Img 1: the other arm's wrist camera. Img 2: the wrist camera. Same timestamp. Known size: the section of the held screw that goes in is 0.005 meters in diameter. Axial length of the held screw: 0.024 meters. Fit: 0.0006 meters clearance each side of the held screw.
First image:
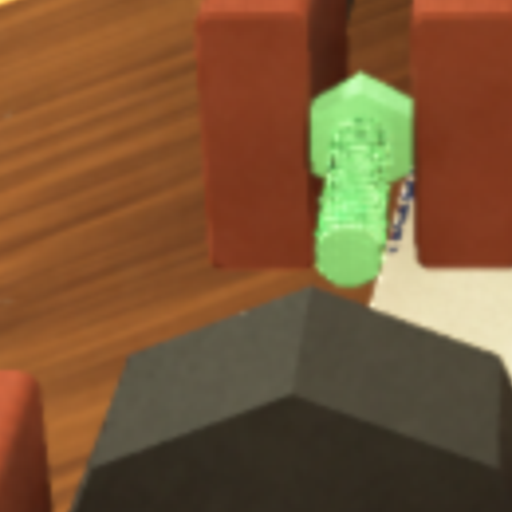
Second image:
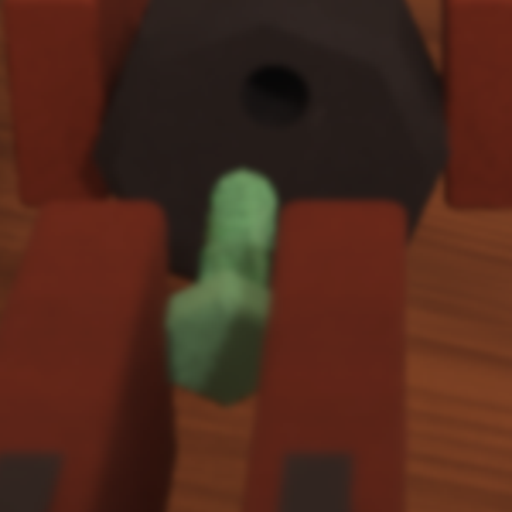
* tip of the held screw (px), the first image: [349, 257]
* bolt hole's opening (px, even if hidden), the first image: [309, 403]
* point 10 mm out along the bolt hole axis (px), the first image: [321, 332]
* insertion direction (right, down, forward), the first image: [0.00, 0.44, -0.90]
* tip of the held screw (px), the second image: [244, 199]
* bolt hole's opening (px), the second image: [274, 96]
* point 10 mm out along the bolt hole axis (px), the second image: [267, 146]
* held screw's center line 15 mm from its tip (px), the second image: [232, 291]
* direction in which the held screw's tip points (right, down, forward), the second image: [-0.02, -0.40, 0.92]
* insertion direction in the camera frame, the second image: [0.00, -0.41, 0.91]
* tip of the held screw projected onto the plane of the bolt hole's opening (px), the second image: [261, 90]
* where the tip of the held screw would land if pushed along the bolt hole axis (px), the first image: [326, 395]

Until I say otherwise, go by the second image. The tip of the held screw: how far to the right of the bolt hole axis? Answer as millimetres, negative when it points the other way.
-1.2

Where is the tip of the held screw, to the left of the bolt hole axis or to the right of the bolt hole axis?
left

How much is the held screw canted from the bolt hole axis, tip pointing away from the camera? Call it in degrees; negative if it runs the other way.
+1.2
